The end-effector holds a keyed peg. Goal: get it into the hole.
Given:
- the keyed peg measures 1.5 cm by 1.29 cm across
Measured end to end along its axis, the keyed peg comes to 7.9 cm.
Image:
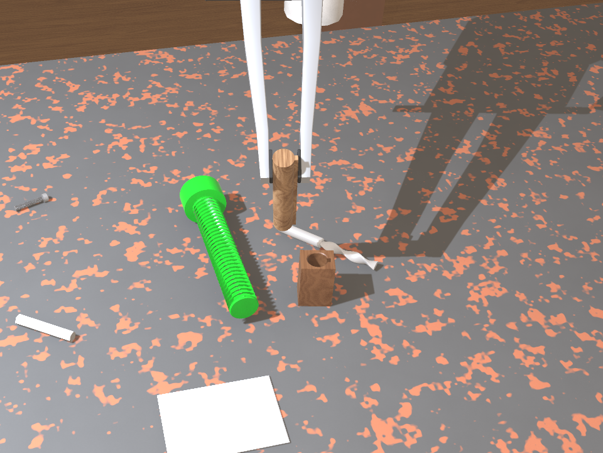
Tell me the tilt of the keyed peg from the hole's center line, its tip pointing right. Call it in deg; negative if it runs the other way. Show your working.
Tip at (282, 222)
50 mm back along its center line: (283, 183)
If it were straight, that would be at (286, 161)
The difference has a component of 1.2 px left
At about 1.61 px/mm, that's 1.2 / 1.61 = 0.7 mm
Its back end leans asin(0.7 / 50) = 1° that way, so its tip points right
So: 1

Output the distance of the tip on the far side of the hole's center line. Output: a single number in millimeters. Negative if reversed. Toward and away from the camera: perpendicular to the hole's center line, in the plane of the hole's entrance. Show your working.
Tip at (282, 222), hole at (317, 259)
Gap along the axis ≈ 7.8 mm
Pushed straight in, it lands at (282, 231)
Its miss has a component of 24.8 px away from the camera
Scale that way ≈ 1.0 px/mm
Offset = 24.8 / 1.0 = 24.8 mm
So: 24.8

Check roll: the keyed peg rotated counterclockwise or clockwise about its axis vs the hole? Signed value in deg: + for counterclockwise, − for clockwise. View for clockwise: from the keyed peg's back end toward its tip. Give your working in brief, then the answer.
Across its tip, its midline runs from (271, 222) to (294, 222)
Matched to the hole, that would run from (271, 222) to (294, 222)
So it's rolled about 0°
So: 0

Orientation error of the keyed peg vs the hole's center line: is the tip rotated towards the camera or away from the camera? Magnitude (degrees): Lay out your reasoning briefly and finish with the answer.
If it were straight, the keyed peg would be seen about 50° from end-on
It's seen about 28° from end-on
Its back end leans 50 - 28 = 22° towards the camera, so its tip points away from the camera
So: 22° away

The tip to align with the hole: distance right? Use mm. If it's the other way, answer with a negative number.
24.8

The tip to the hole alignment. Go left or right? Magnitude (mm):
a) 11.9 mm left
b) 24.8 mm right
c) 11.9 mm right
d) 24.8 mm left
b
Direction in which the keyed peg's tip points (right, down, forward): [-0.03, 0.48, 0.88]
